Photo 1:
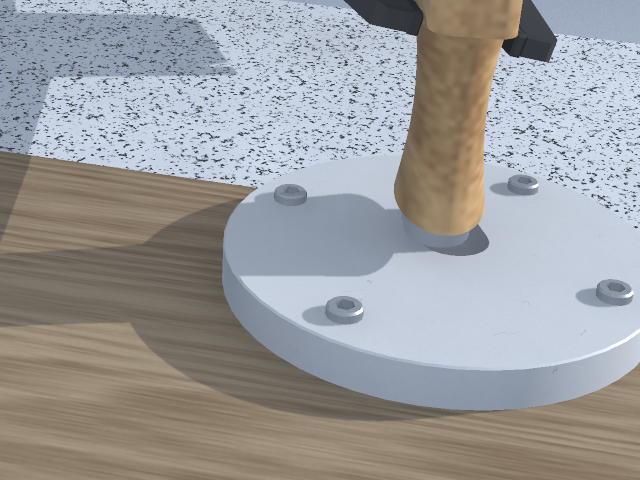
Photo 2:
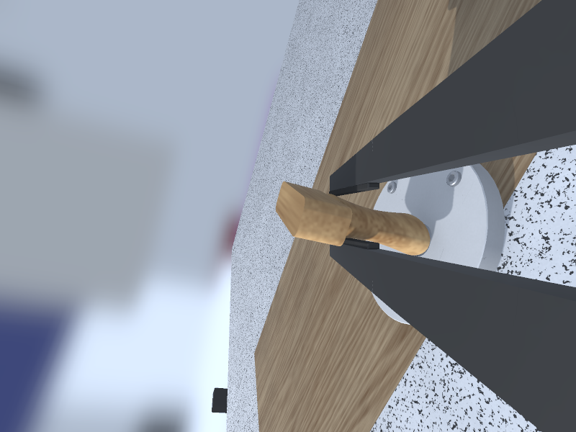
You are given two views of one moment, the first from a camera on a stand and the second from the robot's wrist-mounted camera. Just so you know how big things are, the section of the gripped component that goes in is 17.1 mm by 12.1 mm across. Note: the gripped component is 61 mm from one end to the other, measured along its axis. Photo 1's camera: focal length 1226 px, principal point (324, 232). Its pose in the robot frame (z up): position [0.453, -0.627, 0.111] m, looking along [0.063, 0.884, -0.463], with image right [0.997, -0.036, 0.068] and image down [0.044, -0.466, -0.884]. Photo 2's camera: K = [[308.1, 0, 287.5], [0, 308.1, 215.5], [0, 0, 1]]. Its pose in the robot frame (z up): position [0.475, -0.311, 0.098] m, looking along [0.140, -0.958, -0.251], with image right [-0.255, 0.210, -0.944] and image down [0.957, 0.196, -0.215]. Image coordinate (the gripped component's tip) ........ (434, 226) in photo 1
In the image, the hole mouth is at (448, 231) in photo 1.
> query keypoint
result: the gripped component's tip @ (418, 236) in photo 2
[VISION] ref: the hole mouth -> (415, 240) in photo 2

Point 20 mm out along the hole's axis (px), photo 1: (461, 131)
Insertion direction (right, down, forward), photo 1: [-0.07, 0.88, 0.46]
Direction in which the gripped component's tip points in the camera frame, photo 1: [-0.07, 0.88, 0.46]
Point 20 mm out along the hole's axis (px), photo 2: (376, 231)
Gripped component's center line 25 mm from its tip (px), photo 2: (368, 224)
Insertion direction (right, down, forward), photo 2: [0.94, 0.22, 0.25]
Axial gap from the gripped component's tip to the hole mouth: 0.4 mm
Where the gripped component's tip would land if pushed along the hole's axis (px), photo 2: (419, 236)
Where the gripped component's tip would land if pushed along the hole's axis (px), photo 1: (434, 228)

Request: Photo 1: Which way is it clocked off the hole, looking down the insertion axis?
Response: Clockwise

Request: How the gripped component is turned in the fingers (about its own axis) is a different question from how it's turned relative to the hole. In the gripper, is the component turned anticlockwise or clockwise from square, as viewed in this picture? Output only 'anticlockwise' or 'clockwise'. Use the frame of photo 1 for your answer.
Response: clockwise

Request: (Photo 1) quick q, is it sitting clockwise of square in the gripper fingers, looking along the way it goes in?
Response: yes

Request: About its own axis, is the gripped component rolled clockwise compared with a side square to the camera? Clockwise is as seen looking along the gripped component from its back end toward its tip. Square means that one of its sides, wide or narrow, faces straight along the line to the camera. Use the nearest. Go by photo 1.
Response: No

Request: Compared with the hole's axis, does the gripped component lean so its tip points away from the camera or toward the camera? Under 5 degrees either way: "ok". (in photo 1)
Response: ok

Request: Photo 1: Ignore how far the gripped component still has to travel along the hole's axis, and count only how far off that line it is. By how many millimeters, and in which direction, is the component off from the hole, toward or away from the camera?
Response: 0.7 mm away from the camera

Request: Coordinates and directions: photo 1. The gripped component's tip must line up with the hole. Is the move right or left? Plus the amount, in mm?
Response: Right, 2.6 mm

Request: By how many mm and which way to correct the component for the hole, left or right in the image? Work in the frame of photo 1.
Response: 2.6 mm right

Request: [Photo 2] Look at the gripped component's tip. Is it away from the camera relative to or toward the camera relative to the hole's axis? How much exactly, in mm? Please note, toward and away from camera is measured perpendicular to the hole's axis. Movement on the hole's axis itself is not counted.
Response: Toward, 1.4 mm

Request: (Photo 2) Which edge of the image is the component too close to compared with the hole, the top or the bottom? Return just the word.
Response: top

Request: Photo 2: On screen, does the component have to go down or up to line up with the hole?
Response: Down
